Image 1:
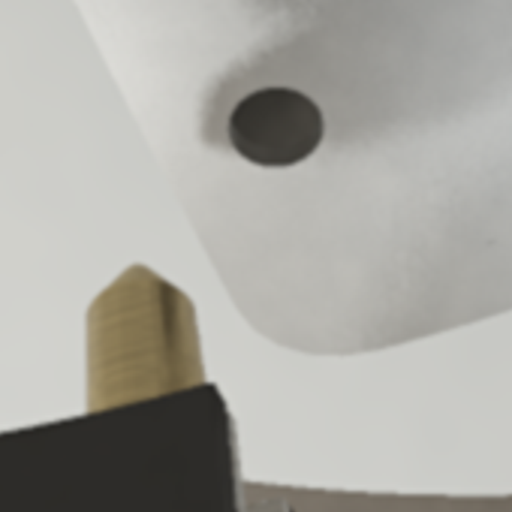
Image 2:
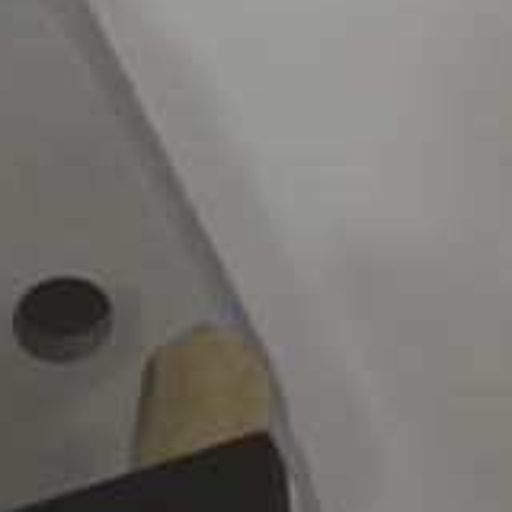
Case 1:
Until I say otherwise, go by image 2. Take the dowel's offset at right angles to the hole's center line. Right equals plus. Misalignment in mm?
17.8 mm
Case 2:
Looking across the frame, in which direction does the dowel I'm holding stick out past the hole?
To the right.
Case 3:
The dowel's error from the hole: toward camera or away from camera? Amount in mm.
Toward camera, 10.7 mm.
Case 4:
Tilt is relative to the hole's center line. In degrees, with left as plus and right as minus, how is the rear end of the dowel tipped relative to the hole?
+11°
